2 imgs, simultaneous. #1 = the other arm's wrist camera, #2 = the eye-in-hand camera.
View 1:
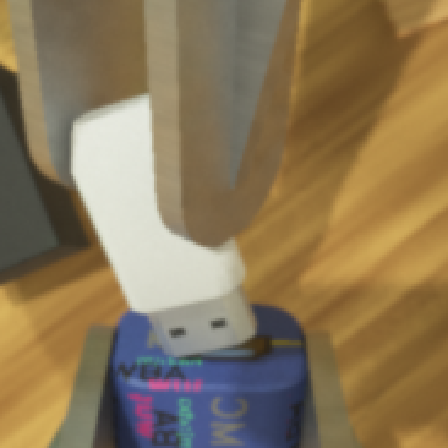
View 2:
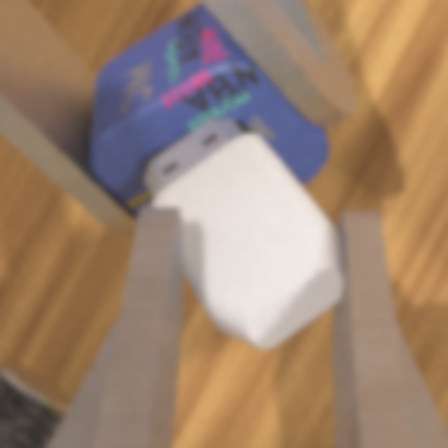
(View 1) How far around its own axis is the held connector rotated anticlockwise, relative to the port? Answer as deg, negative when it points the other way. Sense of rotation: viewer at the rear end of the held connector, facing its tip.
-8
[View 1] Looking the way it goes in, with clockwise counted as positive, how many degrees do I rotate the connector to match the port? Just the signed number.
-8
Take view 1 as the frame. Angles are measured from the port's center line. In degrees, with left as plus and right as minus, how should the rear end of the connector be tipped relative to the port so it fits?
-20°
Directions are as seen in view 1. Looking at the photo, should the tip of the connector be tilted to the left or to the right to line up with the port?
To the left.
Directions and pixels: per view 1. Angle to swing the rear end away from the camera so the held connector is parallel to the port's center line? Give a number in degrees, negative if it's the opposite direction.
0
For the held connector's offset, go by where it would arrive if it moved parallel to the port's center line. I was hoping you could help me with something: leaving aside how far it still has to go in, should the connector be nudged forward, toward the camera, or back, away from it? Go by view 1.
back
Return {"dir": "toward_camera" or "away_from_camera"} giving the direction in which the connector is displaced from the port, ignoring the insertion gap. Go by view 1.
{"dir": "toward_camera"}
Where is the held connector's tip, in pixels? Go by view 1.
(210, 343)
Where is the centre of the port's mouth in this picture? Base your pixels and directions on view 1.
(216, 347)
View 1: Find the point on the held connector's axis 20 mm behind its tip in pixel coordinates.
(161, 224)
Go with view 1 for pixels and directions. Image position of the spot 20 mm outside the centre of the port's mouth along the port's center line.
(220, 225)
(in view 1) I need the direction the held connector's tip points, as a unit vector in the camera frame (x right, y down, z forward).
[0.32, 0.86, 0.40]
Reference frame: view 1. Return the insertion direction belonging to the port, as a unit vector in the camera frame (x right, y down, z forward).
[-0.03, 0.90, 0.43]
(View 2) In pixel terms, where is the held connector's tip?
(188, 150)
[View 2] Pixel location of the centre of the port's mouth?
(195, 155)
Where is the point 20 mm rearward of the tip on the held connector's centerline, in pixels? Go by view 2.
(241, 227)
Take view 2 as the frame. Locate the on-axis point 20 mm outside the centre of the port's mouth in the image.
(201, 262)
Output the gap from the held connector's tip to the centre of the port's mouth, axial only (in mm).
2.5
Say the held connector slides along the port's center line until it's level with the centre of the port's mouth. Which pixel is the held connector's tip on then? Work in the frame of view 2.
(188, 138)
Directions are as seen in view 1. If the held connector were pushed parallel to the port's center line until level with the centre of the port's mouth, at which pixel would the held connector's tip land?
(209, 358)
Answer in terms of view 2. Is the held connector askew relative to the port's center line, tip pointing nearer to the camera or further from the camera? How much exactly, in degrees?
12° further
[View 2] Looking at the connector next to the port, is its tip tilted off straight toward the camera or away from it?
Its tip is tilted off away from the camera.
